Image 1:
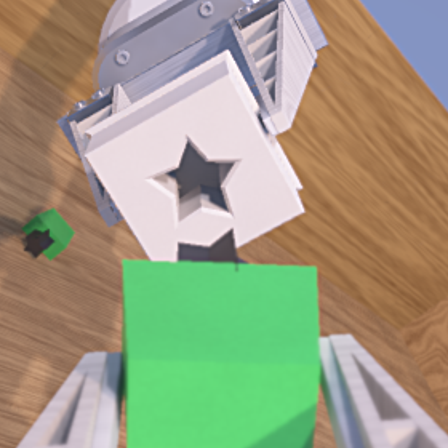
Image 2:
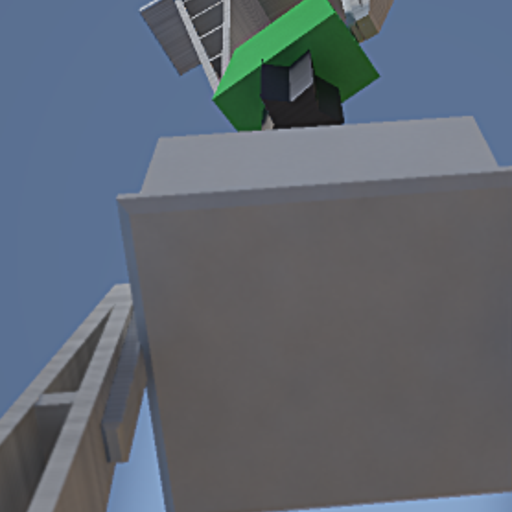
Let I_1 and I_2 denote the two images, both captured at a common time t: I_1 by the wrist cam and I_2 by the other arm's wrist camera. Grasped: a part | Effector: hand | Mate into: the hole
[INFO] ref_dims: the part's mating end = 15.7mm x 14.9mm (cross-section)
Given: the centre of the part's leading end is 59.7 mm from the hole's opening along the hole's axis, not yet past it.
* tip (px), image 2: [298, 124]
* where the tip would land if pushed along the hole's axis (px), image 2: [302, 265]
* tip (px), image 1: [215, 269]
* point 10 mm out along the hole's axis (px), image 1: [196, 196]
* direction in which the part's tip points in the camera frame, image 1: [-0.05, -0.36, 0.93]
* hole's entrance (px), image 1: [196, 184]
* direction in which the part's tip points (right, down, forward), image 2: [0.08, 0.44, -0.89]
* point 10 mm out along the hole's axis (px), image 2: [324, 232]
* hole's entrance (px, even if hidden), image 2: [327, 263]
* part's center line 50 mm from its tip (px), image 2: [294, 46]
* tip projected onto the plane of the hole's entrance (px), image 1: [208, 178]
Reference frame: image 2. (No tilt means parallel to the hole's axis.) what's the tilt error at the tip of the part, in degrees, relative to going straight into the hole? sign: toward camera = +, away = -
-2°
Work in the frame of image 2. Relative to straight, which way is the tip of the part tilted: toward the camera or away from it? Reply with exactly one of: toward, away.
away
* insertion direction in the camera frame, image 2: [0.07, 0.41, -0.91]
